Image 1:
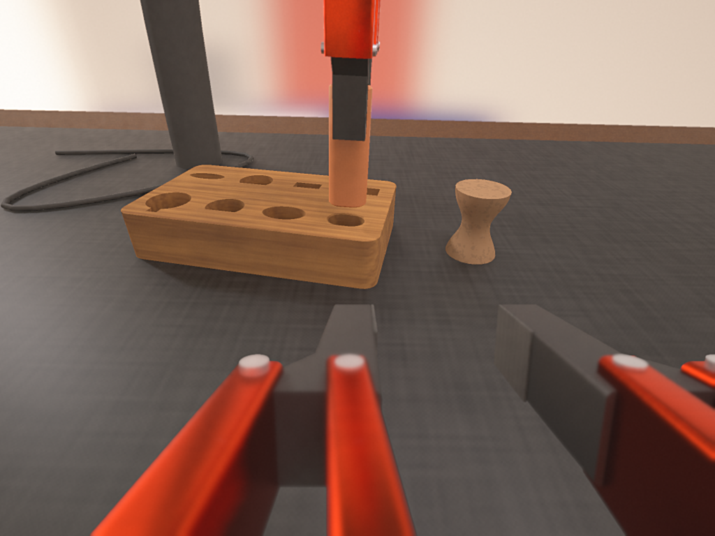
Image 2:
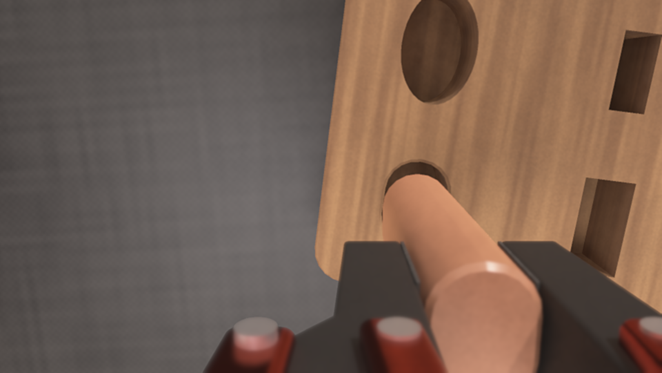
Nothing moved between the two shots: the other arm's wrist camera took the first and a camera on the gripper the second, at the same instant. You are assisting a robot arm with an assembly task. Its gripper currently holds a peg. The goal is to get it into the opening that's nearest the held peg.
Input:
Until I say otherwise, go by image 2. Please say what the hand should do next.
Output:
Twist the peg 7.1° clockwise, as seen from its tail end. Shift the peg 1 mm right and 1 mm toward the top of the picture. Then slide it straight in.
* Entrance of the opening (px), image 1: [346, 219]
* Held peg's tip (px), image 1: [347, 202]
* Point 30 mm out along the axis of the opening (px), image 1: [346, 173]
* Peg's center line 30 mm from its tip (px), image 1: [348, 153]
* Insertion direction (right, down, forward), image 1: [-0.02, 0.84, 0.54]
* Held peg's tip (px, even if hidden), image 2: [415, 218]
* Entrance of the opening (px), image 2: [414, 204]
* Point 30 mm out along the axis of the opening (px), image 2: [432, 235]
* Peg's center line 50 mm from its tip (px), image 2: [458, 298]
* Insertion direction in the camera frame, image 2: [0.02, -0.19, 0.98]
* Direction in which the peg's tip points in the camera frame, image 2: [0.00, -0.21, 0.98]
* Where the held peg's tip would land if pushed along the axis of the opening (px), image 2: [409, 207]
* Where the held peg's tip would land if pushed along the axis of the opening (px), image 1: [347, 220]
